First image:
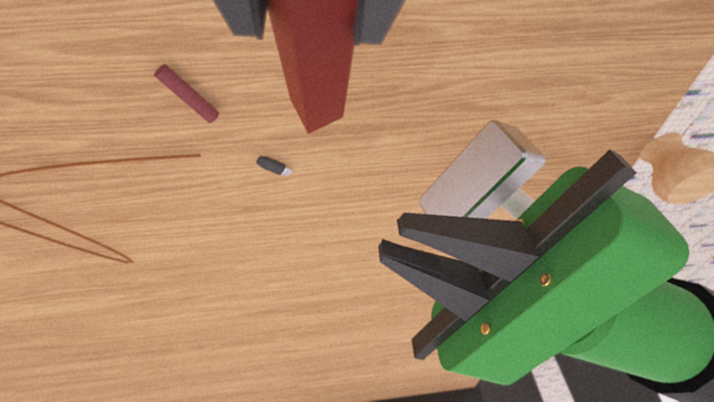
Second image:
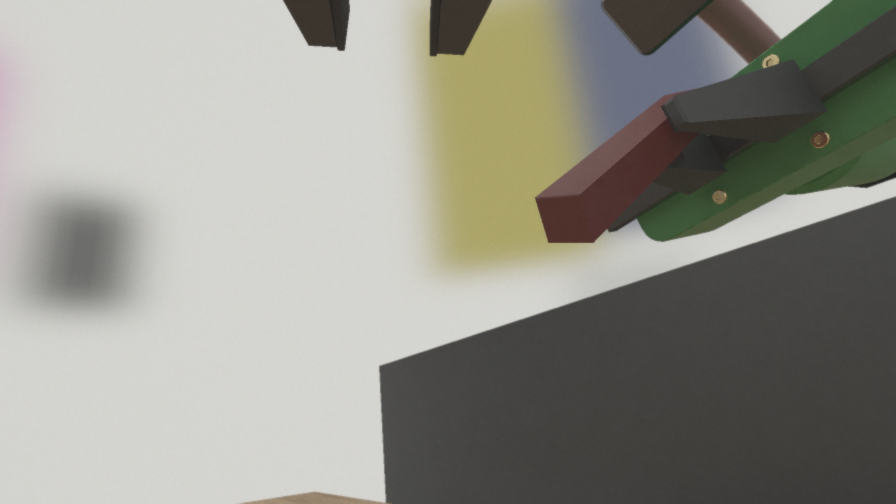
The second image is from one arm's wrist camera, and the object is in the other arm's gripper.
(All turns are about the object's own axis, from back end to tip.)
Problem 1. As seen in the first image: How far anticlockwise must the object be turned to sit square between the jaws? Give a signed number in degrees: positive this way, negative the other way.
-29
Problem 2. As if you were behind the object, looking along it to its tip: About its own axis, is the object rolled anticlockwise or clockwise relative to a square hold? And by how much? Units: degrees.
Anticlockwise, 29 degrees
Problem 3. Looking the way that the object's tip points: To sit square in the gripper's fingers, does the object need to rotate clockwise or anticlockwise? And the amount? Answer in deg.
Clockwise, 29 degrees
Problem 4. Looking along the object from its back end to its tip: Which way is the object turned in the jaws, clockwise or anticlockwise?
Anticlockwise
